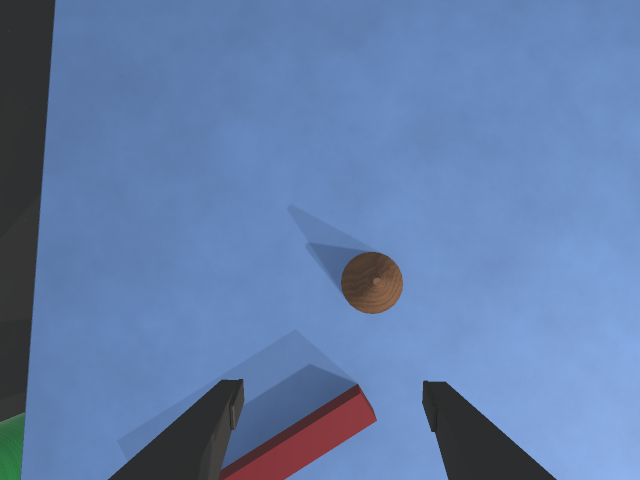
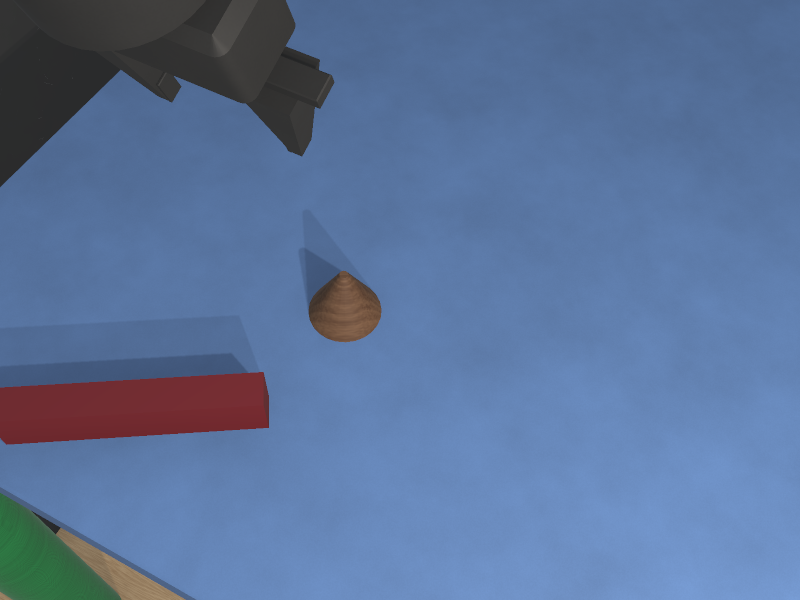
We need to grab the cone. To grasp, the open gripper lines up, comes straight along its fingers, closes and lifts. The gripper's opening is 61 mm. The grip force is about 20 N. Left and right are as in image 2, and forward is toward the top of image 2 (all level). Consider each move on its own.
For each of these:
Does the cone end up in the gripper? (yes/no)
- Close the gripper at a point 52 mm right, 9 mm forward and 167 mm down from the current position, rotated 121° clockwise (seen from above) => no
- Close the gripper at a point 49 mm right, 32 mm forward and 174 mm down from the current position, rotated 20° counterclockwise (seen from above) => no
